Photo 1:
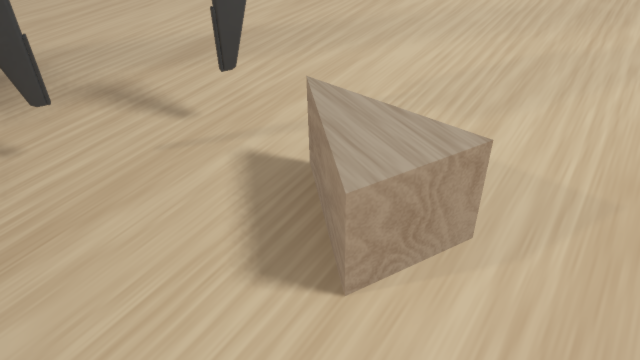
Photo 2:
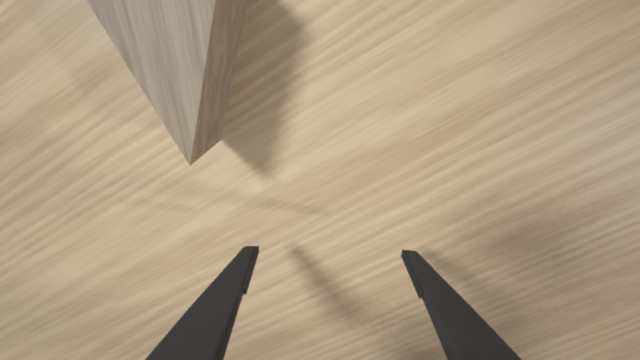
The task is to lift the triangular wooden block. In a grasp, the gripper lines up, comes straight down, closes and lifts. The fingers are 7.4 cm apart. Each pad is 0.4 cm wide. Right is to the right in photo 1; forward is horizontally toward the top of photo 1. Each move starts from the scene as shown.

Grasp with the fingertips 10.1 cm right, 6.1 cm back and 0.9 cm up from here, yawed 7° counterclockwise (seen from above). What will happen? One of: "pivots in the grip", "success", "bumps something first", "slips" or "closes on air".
success

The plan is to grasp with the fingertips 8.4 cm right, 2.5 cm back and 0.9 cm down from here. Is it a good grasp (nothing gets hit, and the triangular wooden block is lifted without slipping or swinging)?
Yes

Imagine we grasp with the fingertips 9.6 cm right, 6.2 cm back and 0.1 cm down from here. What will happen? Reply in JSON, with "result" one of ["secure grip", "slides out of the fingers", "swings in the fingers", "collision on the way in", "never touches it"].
{"result": "secure grip"}

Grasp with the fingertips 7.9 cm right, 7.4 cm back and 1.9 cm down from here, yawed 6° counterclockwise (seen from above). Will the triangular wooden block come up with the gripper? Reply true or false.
false

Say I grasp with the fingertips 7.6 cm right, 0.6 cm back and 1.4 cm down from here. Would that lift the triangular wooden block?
No.

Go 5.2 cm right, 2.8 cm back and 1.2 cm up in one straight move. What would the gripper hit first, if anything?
Nothing

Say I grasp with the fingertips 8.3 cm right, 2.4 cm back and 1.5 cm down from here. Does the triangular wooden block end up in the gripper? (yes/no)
yes

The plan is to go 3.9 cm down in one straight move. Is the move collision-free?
No.

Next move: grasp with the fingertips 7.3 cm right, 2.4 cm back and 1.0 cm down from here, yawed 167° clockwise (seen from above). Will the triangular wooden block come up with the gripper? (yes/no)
yes

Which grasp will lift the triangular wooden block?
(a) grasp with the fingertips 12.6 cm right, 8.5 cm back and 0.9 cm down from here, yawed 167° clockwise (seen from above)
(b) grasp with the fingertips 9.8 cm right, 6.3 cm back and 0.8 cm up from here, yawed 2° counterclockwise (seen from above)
(b)
